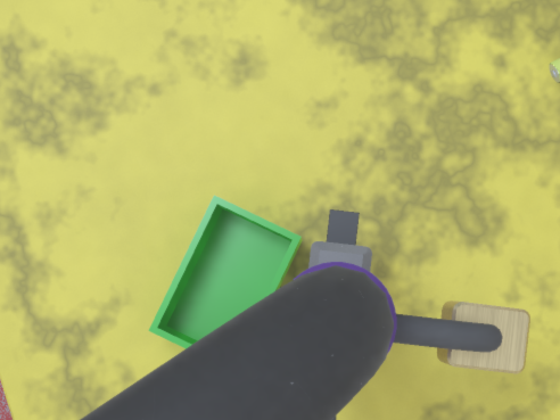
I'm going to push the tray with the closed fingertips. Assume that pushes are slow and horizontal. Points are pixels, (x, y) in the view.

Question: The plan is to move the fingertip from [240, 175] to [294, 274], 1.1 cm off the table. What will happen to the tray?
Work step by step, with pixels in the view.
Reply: In the view, it goes mostly down.
The center of mass is at [228, 284].
The push's line passes right of the center of mass.
Pushing down, right of the center of mass, turns it clockwise.
Answer: It slides, and turns clockwise by about 30° (seen from above).
